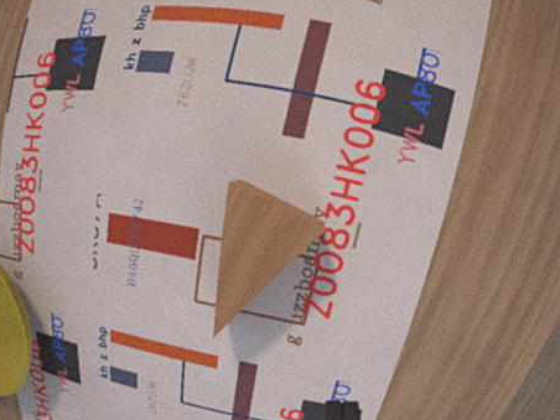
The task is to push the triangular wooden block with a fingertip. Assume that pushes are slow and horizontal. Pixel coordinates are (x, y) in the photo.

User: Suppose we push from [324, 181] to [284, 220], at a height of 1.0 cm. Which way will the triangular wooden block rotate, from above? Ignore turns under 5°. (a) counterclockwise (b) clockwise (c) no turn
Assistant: c
